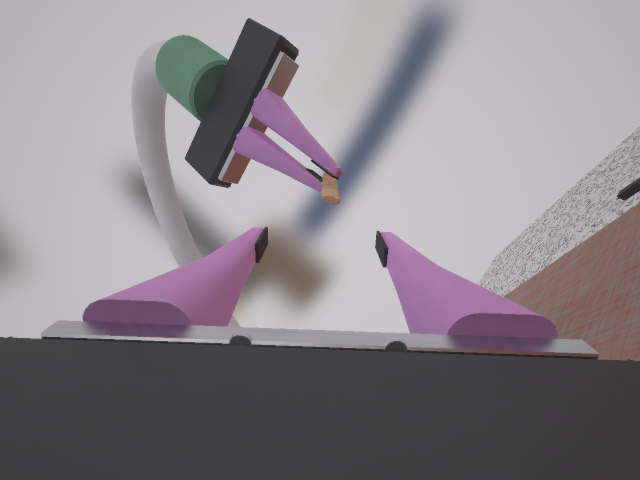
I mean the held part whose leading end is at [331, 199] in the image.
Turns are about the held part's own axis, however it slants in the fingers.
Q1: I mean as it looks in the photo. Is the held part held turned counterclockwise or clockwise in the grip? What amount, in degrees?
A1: Counterclockwise, 16.4°
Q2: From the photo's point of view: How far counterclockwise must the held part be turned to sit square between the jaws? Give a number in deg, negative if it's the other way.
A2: -16.4
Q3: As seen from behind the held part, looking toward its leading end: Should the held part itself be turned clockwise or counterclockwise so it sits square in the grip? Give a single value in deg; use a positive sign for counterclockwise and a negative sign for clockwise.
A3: 16.4
